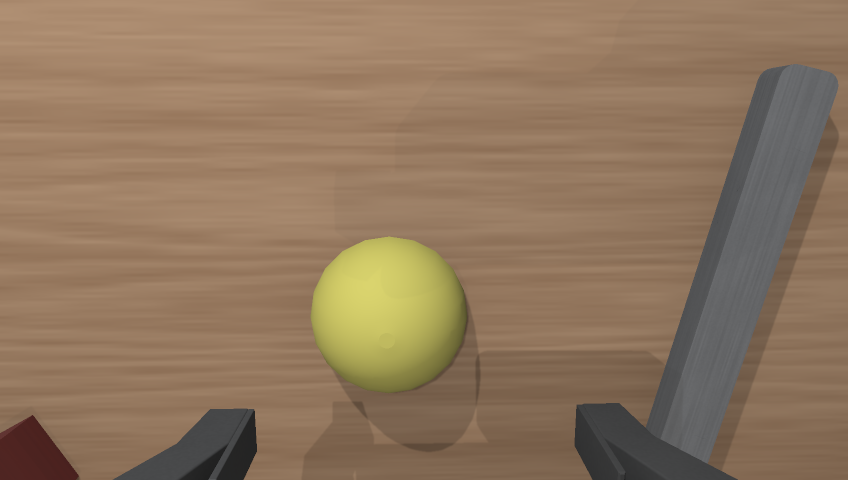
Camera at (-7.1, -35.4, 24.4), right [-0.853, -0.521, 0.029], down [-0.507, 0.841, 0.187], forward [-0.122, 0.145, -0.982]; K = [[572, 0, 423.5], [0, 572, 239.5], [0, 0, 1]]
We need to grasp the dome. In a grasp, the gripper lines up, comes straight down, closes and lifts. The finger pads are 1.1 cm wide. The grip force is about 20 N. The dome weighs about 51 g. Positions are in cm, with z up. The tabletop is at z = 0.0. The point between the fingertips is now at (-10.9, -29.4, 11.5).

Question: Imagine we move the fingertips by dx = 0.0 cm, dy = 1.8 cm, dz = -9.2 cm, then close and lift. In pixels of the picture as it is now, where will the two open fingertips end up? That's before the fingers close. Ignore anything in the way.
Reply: (293, 348) and (484, 346)

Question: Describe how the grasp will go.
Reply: It slips out of the fingers as they lift.
